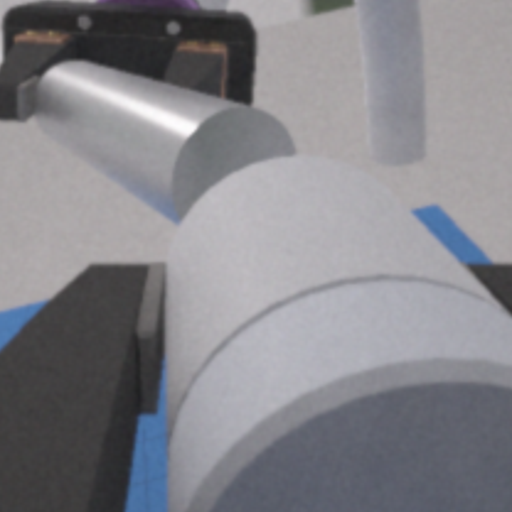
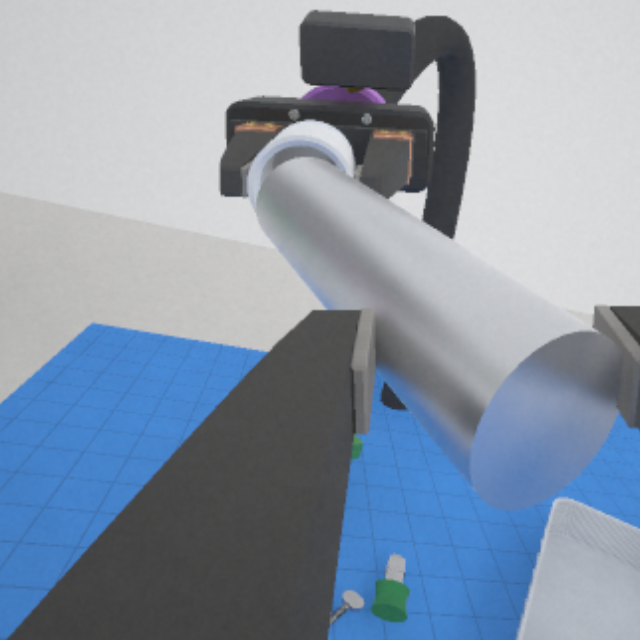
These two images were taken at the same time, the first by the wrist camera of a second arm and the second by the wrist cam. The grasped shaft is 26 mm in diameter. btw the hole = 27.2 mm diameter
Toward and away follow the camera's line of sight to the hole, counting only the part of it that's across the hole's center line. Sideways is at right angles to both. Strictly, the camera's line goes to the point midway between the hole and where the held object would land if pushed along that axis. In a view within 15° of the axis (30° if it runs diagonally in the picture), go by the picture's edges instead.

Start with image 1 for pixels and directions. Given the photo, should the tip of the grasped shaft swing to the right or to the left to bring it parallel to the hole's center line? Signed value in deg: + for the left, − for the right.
+23
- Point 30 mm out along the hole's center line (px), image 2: (291, 211)
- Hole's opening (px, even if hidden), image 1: (294, 278)
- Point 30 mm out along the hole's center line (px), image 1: (262, 202)
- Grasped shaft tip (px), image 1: (237, 178)
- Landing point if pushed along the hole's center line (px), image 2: (313, 178)
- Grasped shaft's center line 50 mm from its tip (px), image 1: (135, 131)
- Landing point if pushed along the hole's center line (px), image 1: (265, 258)
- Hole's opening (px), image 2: (301, 187)
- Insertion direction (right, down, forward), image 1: [0.07, 0.30, -0.95]
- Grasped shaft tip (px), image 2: (304, 204)

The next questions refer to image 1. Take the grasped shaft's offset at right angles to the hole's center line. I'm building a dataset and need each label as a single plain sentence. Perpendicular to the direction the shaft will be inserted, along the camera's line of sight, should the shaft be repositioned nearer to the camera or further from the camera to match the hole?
It should be repositioned further from the camera.
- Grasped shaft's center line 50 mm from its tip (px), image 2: (387, 276)
